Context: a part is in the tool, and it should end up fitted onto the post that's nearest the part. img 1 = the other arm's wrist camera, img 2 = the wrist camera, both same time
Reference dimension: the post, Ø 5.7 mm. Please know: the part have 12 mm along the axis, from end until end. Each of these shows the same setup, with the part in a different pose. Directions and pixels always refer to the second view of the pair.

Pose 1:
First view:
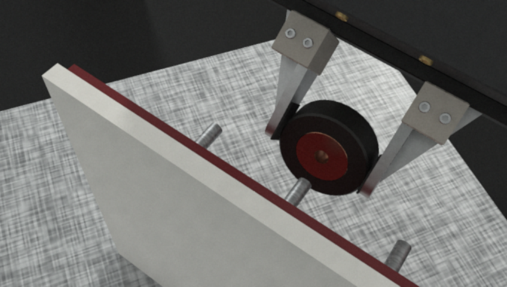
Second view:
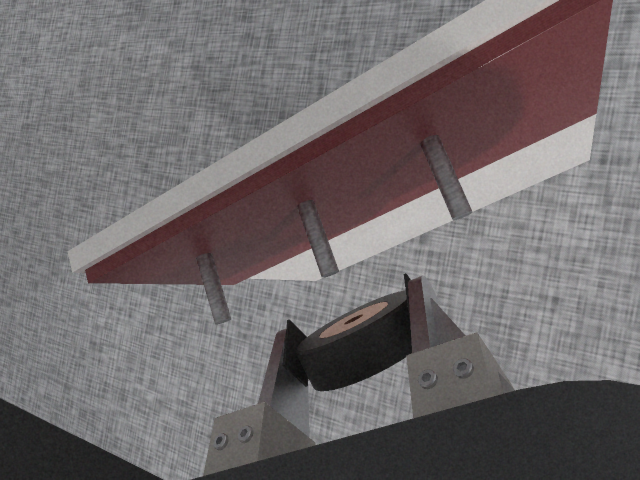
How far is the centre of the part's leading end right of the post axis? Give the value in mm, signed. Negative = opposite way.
+1.9
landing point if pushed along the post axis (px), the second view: (336, 272)
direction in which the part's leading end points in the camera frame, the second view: [-0.45, -0.89, 0.01]
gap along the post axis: 15.1 mm

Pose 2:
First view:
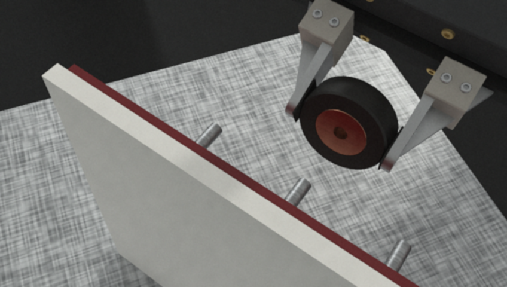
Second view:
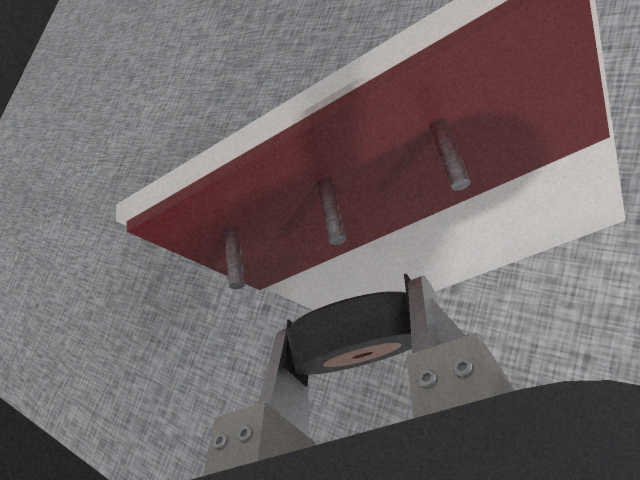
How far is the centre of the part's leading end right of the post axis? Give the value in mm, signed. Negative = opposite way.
-0.7
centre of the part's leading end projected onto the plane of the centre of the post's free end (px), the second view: (334, 237)
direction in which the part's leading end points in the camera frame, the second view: [-0.23, -0.89, 0.38]
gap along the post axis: 27.1 mm

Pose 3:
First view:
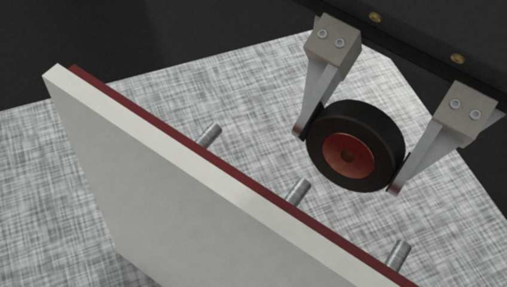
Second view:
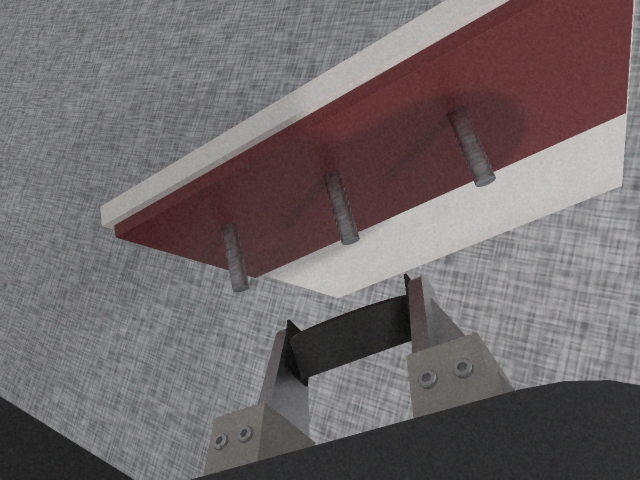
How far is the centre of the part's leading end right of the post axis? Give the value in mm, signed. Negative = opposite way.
-5.9
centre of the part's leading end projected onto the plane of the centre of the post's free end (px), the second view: (333, 251)
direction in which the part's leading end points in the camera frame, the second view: [-0.33, -0.91, 0.24]
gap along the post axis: 21.8 mm
